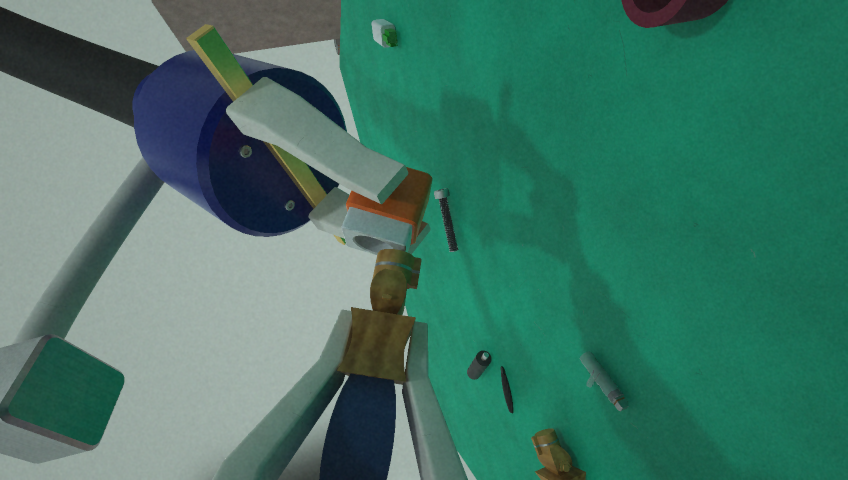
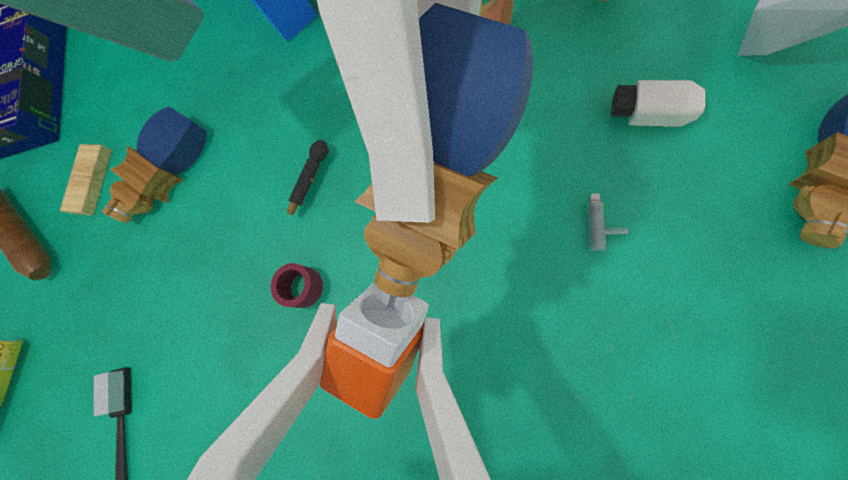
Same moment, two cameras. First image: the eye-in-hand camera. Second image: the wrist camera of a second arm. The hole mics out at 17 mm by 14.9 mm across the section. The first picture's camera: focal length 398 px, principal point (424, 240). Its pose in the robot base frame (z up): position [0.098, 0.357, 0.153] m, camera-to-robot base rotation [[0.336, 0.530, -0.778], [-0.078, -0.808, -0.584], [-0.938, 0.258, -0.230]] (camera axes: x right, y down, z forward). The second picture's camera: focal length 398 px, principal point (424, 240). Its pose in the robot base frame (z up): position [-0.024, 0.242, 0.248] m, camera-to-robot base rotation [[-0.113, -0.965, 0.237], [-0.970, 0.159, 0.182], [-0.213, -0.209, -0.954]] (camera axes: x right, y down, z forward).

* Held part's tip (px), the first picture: (396, 255)
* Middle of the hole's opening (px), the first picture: (374, 246)
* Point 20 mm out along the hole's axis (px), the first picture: (354, 300)
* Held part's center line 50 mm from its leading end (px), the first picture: (367, 413)
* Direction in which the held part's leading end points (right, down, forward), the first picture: [0.14, -0.92, 0.37]
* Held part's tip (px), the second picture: (394, 285)
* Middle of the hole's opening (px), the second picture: (387, 308)
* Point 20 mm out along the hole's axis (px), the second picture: (403, 250)
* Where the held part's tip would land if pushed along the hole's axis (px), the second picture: (393, 290)
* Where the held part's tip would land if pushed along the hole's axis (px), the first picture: (398, 250)

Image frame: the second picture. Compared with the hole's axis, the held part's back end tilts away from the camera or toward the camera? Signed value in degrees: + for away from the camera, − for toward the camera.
7

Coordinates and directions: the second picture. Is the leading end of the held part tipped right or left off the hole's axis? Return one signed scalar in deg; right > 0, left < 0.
-3

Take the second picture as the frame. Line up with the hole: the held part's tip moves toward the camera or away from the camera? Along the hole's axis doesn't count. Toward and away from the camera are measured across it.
Toward

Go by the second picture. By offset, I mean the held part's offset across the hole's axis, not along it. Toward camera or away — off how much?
9.1 mm away from the camera.
